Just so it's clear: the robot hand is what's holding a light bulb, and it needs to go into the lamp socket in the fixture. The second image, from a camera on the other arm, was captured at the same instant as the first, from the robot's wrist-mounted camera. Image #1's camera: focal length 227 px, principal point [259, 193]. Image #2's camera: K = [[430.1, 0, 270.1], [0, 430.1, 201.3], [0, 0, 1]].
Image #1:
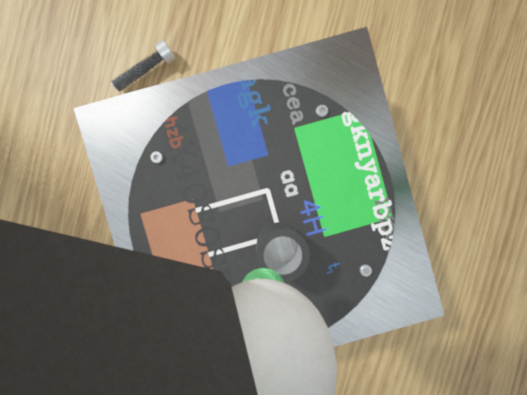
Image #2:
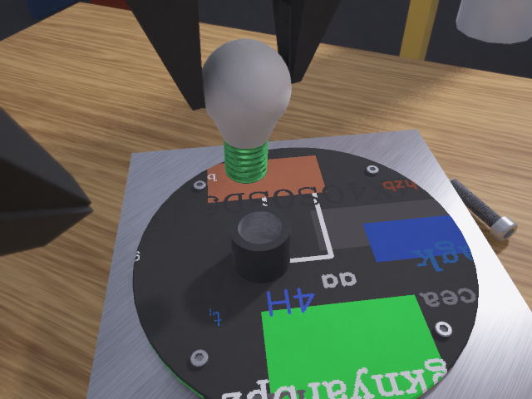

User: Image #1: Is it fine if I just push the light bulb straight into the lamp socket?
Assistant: Not yet. Swing the light bulb's back end 3 deg to the far side, pivoting on its leading end. Move the light bulb 9.1 mm right and 3.7 mm to the near side. Then guide it straight in.
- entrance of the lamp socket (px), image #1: [282, 255]
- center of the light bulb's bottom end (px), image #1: [263, 289]
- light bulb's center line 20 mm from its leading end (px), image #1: [262, 324]
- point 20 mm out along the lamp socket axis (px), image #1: [290, 275]
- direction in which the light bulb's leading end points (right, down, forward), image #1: [0.02, 0.03, 1.00]
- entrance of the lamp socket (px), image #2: [259, 227]
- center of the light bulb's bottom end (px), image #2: [246, 171]
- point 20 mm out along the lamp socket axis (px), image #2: [257, 183]
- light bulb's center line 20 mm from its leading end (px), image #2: [245, 118]
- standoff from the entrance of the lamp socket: 17.5 mm
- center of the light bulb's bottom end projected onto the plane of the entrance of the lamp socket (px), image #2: [248, 208]
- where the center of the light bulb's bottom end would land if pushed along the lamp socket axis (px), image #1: [262, 269]
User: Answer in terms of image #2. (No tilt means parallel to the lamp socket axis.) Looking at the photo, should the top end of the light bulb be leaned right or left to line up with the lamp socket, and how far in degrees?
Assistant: Left, 3°
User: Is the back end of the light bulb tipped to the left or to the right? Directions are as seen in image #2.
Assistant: right
